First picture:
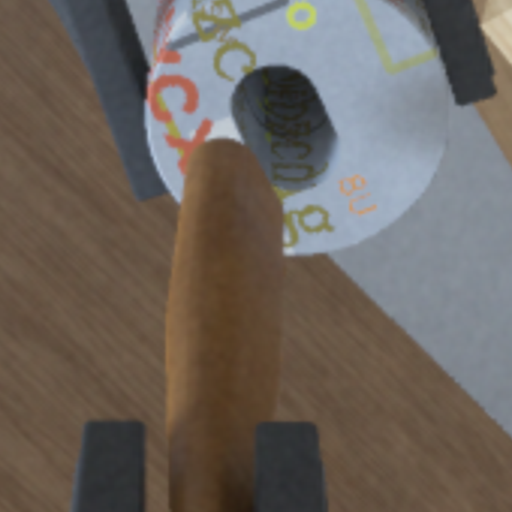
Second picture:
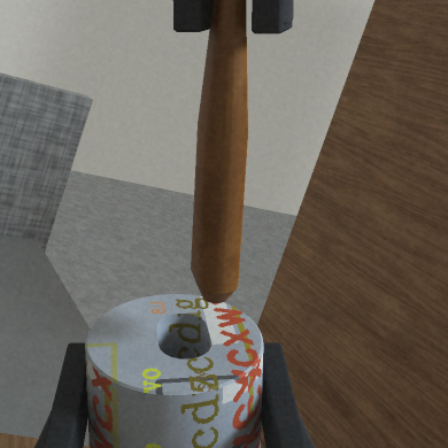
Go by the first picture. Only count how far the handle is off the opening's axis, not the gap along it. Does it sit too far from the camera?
Yes.
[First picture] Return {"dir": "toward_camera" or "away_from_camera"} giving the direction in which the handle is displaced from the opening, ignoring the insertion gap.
{"dir": "away_from_camera"}
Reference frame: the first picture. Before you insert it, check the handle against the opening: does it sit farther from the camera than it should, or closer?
Farther
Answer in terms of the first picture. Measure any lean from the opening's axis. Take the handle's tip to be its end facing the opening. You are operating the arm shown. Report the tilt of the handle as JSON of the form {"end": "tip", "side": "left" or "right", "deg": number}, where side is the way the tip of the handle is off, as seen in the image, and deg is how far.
{"end": "tip", "side": "right", "deg": 2}
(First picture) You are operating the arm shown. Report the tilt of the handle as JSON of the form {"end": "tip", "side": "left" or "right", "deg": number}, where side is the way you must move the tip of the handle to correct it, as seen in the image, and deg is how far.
{"end": "tip", "side": "left", "deg": 2}
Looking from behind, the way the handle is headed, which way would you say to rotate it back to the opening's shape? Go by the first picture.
Clockwise.
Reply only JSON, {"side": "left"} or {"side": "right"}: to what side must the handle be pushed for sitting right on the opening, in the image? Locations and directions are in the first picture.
{"side": "right"}
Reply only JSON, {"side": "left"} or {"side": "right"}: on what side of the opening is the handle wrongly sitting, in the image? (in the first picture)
{"side": "left"}
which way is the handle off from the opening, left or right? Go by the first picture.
left
